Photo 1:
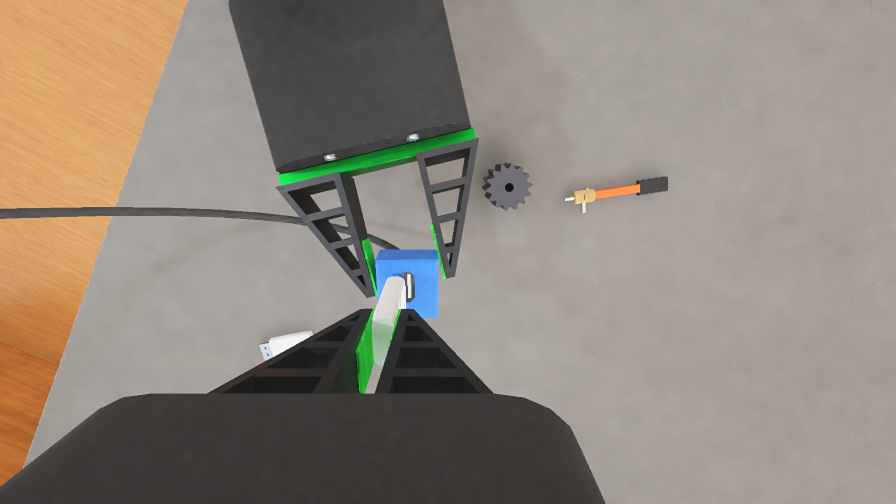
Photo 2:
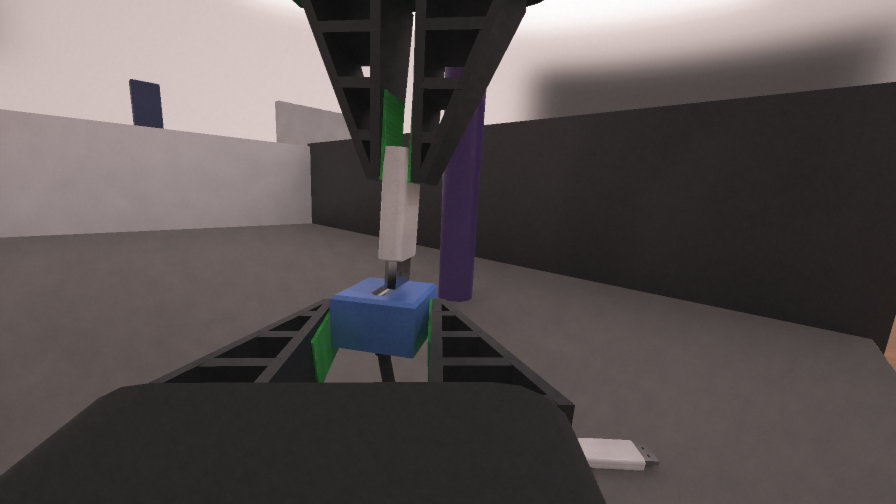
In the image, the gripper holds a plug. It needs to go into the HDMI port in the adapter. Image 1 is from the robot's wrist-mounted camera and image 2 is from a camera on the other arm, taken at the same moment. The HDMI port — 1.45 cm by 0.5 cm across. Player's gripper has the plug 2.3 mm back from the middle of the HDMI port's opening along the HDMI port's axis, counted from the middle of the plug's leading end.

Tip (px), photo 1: (399, 288)
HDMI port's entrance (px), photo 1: (409, 287)
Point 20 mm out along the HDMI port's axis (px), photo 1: (406, 307)
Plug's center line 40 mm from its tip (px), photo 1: (384, 338)
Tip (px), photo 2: (396, 284)
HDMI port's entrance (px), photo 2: (384, 289)
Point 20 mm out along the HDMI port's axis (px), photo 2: (385, 229)
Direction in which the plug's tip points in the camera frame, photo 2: [-0.08, 0.99, 0.15]
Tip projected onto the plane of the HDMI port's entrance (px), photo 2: (396, 291)
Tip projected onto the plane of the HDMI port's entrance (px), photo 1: (399, 286)
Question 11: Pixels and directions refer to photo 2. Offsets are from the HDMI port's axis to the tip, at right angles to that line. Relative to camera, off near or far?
Near
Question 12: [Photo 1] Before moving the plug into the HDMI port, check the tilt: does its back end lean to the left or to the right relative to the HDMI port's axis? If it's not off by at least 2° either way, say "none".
none
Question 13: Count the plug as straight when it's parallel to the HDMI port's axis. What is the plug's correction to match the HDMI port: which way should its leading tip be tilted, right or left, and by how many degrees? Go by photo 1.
Left, 2 degrees
